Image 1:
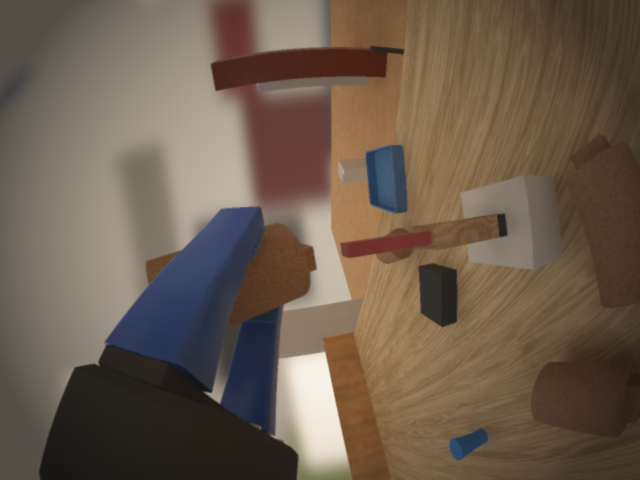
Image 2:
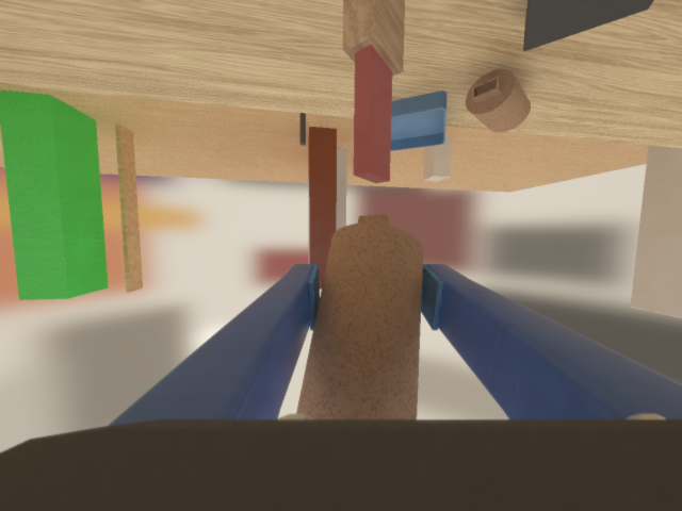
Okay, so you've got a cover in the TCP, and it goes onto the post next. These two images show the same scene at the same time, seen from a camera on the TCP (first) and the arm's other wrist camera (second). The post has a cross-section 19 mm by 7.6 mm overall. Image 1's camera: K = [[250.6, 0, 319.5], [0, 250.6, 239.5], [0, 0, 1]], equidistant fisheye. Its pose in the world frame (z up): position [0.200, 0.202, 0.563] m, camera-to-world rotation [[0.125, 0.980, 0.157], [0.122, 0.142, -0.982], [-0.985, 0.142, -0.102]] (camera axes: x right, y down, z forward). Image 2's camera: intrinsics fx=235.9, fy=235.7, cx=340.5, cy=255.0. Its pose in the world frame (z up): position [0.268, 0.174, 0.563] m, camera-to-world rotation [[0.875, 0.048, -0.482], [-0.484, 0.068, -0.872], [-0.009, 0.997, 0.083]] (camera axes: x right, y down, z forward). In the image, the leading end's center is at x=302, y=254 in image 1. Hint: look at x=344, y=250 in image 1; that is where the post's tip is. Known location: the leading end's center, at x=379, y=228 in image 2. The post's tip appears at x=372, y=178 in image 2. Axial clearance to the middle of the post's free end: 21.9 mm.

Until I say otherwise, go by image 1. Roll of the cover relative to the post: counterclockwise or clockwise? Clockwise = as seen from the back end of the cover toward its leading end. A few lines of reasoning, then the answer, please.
Across its leading end, its midline runs from x=300, y=243 to x=304, y=265
Matched to the post, that would run from x=299, y=242 to x=306, y=265
So it's rolled about 13° clockwise
=> Clockwise

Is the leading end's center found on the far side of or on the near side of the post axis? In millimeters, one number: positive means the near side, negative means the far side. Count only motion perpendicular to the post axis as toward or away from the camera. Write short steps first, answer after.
Image 1: leading end at x=302, y=254, post at x=344, y=250
Image 2: leading end at x=379, y=228, post at x=372, y=178
Let g be the gap along the axis, d the offset away from image 1's camera, and s the offset downward in image 1
s ≈ -1.1 mm
In image 1 it looks 23.1 mm out along the axis: 0.98 g + 0.19 d = 23.1
In image 2 it looks 3.6 mm across the axis (right is positive): 0.55 d + 0.83 s = 3.6
Solving: g = 22.0 mm, d = 8.2 mm
=> -8.2

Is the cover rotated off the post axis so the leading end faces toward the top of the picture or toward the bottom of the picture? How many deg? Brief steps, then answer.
Leading end at x=302, y=254
30 mm back along its center line: x=253, y=271
If it were straight, that would be at x=250, y=261
The difference has a component of 9.7 px toward the bottom of the picture
At about 1.87 px/mm, that's 9.7 / 1.87 = 5.2 mm
Its back end leans asin(5.2 / 30) = 10° that way, so its leading end points toward the top of the picture
=> 10 deg up

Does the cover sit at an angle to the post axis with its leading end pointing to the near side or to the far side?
Far side

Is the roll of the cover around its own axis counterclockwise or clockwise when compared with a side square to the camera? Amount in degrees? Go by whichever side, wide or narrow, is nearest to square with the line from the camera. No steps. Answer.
20 deg clockwise

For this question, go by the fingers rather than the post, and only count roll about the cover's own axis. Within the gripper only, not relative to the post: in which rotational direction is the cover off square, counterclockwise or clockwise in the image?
Counterclockwise

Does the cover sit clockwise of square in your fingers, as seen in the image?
No
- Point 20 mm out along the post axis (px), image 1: x=307, y=255
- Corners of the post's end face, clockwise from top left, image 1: x=340, y=242, x=347, y=243, x=349, y=258, x=341, y=255
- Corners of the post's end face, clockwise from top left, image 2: x=353, y=175, x=368, y=172, x=389, y=181, x=375, y=183
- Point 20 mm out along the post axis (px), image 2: x=371, y=223
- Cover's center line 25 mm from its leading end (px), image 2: x=373, y=278
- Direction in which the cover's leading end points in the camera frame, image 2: [0.17, -0.91, 0.37]
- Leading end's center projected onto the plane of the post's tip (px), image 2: x=380, y=182
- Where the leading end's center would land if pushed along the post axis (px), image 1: x=341, y=248

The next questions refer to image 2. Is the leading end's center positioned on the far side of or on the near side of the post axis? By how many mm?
7.4 mm to the far side

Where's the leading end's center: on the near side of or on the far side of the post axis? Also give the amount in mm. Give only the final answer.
7.4 mm to the far side
